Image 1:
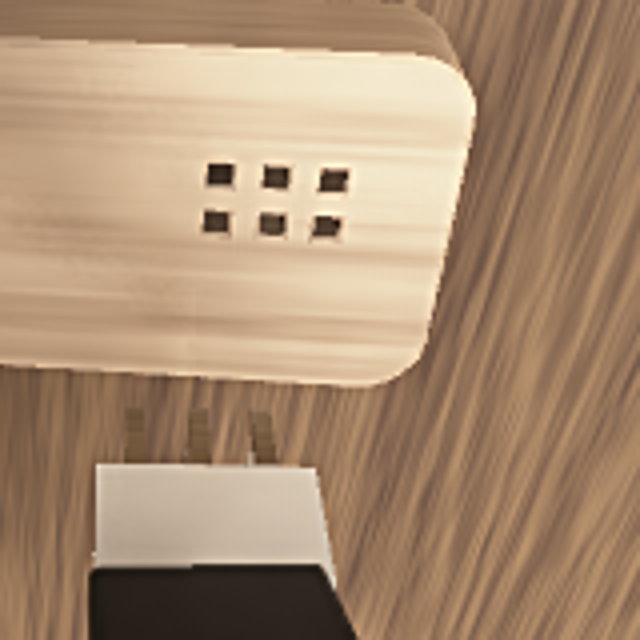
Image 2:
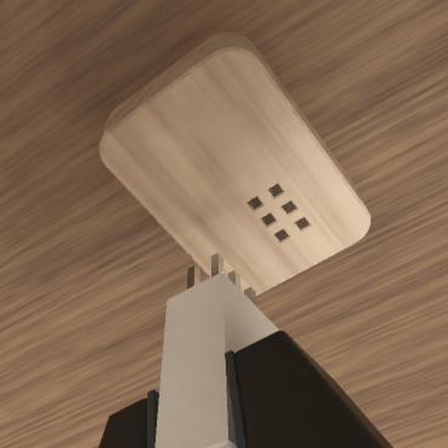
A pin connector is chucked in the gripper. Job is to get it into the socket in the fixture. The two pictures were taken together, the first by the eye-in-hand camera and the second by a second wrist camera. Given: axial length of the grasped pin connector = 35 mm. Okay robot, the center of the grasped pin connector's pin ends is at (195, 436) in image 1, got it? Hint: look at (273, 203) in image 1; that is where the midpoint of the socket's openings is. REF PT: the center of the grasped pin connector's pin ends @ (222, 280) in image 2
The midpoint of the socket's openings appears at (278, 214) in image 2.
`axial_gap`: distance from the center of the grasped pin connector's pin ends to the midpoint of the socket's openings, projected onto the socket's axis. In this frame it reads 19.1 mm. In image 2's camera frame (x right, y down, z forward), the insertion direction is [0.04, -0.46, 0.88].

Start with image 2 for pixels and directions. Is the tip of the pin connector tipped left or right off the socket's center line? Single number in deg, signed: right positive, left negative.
2
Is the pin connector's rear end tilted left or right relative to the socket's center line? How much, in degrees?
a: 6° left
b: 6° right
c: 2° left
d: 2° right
c
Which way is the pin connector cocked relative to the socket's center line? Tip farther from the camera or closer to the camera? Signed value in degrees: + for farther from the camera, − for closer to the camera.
-5
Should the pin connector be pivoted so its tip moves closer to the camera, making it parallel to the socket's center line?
no
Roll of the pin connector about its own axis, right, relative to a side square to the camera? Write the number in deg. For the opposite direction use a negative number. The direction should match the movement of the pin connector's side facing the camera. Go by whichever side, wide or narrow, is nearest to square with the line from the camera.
-34
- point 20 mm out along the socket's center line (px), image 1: (289, 344)
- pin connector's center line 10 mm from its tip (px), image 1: (202, 537)
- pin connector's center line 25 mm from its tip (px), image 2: (226, 411)
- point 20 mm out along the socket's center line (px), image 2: (295, 277)
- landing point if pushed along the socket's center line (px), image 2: (217, 219)
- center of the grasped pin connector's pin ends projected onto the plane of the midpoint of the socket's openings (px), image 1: (194, 295)
